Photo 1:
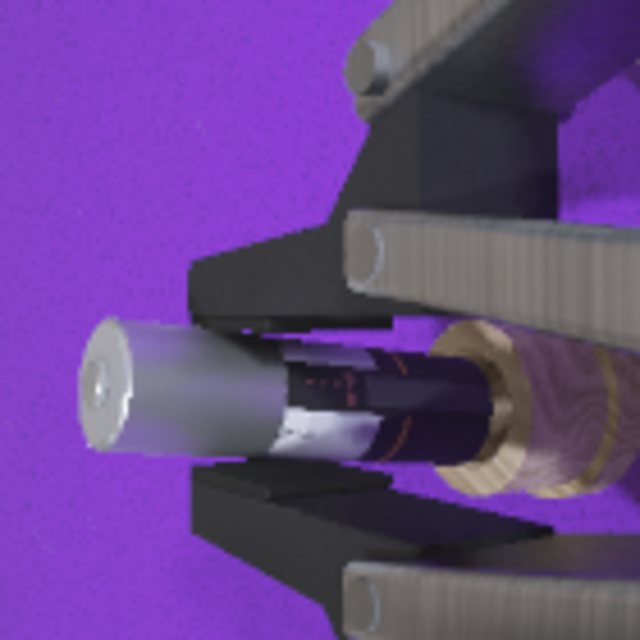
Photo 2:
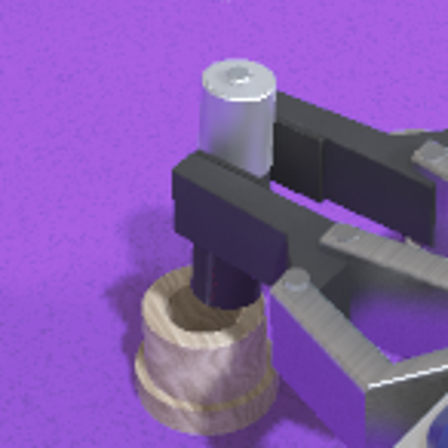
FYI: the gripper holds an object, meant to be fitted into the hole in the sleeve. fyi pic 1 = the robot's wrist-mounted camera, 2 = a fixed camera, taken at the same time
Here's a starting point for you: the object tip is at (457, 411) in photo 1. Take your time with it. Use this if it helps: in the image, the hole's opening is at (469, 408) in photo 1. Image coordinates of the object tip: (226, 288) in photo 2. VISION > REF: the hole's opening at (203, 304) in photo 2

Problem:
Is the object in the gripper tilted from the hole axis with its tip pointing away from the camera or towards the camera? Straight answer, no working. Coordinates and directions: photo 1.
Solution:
Away

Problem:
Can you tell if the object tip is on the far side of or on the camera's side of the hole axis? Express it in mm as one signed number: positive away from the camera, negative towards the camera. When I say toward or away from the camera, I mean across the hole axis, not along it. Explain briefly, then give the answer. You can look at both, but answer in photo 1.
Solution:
Photo 1: tip at (457, 411), hole at (469, 408)
Photo 2: tip at (226, 288), hole at (203, 304)
Let g be the gap along the axis, d the offset away from photo 1's camera, and s the offset downward in photo 1
s ≈ 0.3 mm
In photo 1 it looks 1.6 mm out along the axis: 0.76 g + 0.65 d = 1.6
In photo 2 it looks 4.6 mm across the axis (right is positive): -0.84 d - 0.54 s = 4.6
Solving: g = 7.0 mm, d = -5.7 mm
Final answer: -5.7

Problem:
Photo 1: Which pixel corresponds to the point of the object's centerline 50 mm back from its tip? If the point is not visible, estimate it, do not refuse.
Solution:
(100, 384)

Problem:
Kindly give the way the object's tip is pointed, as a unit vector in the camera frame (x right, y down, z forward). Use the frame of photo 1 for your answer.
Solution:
[0.87, 0.10, 0.48]

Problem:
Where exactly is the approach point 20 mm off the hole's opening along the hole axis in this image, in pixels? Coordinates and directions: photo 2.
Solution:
(200, 228)

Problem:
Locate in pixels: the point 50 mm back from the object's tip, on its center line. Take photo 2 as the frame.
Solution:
(239, 78)

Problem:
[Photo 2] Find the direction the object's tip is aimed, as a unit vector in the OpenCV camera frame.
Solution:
[-0.01, 0.88, 0.48]

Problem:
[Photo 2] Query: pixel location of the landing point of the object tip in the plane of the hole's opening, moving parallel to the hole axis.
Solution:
(227, 315)

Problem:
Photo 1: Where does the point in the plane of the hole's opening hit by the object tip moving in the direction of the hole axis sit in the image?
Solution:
(496, 408)
